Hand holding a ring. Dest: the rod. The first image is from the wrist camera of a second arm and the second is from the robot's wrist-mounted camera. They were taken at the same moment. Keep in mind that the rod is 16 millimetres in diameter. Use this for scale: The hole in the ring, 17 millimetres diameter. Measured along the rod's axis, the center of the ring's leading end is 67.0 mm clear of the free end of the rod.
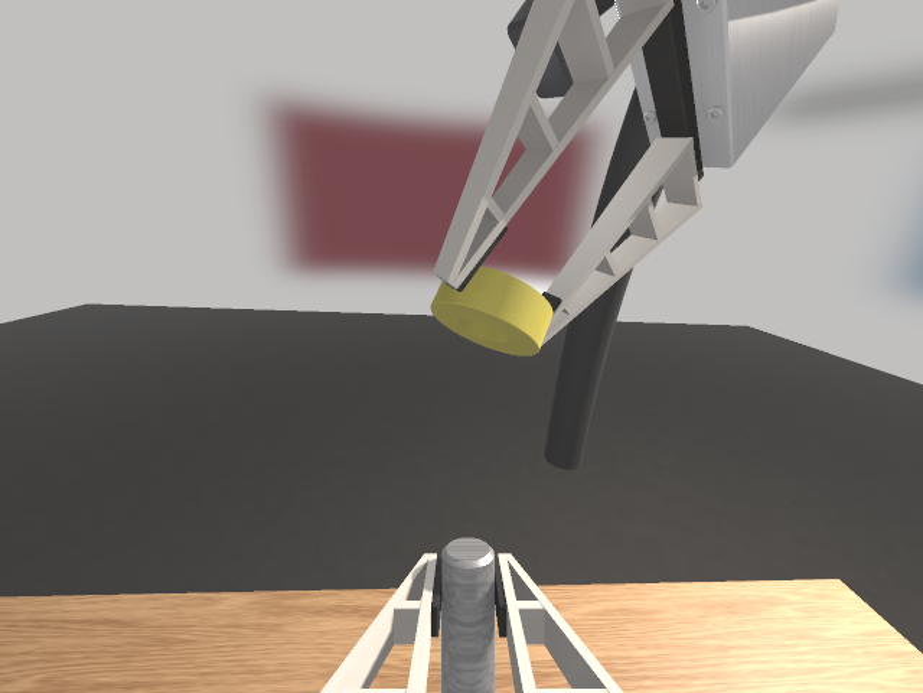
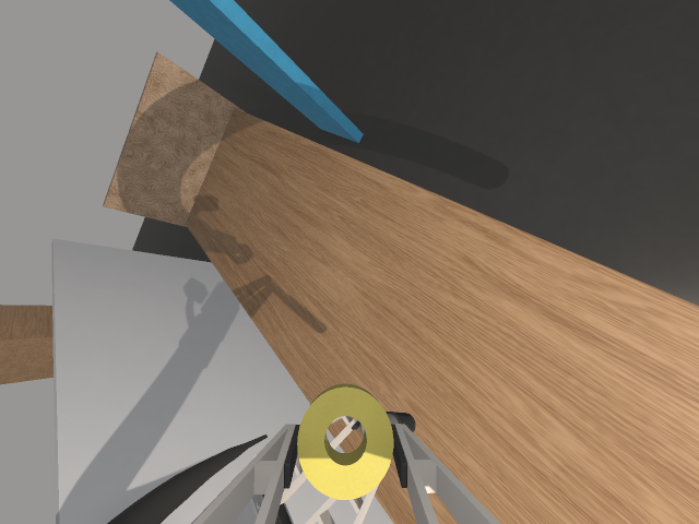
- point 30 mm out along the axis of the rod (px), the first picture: (467, 448)

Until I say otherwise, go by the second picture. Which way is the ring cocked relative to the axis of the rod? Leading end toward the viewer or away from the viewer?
away

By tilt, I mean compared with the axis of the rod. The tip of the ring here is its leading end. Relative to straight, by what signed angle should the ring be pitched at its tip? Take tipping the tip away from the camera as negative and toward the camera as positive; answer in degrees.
+21°
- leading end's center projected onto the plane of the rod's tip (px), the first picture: (483, 538)
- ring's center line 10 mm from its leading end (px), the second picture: (345, 437)

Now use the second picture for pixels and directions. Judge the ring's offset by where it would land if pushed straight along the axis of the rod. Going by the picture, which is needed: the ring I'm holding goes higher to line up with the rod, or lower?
higher

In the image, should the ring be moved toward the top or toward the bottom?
Top
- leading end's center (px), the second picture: (345, 430)
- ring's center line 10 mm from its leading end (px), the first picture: (494, 305)
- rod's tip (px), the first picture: (468, 548)

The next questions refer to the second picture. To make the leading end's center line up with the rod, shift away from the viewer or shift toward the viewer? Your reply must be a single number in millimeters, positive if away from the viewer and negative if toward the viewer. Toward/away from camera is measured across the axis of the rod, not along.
8.0

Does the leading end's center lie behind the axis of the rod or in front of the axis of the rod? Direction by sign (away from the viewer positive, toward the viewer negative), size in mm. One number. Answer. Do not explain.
-8.0
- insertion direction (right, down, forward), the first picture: [0.00, 1.00, -0.06]
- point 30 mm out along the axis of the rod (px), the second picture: (355, 427)
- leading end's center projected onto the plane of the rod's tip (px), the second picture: (382, 427)
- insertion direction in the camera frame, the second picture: [0.35, 0.48, 0.80]
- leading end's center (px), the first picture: (483, 331)
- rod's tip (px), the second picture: (370, 426)
